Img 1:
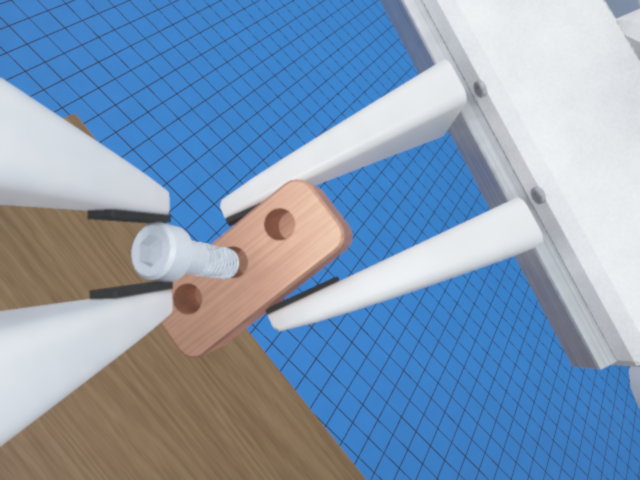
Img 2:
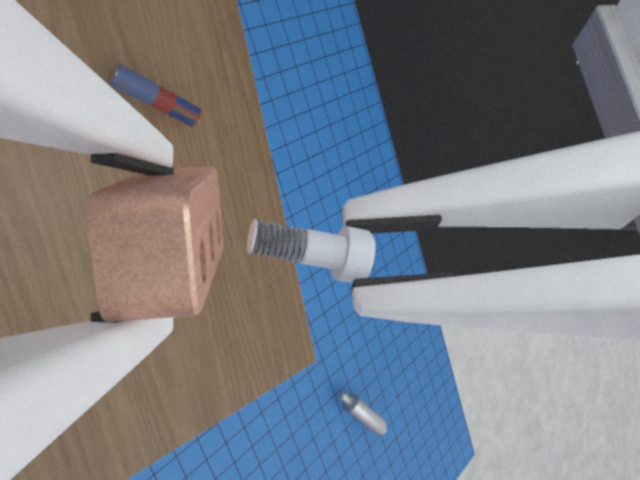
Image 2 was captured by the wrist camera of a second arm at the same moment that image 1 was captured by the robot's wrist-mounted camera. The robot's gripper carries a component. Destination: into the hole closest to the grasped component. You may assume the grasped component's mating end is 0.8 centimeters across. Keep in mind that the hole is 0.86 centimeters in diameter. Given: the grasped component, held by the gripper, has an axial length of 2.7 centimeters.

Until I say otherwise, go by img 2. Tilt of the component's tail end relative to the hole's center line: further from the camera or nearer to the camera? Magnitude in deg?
10° further
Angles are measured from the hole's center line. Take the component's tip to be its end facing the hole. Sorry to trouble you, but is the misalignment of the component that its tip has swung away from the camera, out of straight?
No
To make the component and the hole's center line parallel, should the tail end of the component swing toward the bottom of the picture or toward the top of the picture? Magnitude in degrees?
14° up
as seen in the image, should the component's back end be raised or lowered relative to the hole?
it should be raised.
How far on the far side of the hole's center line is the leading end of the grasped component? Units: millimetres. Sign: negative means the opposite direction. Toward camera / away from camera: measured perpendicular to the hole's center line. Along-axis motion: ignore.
-1
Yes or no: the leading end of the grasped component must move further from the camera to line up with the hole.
yes
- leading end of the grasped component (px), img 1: [226, 264]
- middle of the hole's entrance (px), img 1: [232, 262]
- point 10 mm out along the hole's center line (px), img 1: [218, 263]
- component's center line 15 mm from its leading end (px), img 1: [187, 257]
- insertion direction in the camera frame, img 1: [0.20, 0.01, 0.98]
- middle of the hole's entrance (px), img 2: [211, 242]
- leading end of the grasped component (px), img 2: [250, 236]
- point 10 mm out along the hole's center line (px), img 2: [257, 239]
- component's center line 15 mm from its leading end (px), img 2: [316, 248]
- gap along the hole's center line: 8 mm
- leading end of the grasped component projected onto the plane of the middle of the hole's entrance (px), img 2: [210, 238]
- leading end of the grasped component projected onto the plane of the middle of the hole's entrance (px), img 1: [238, 262]
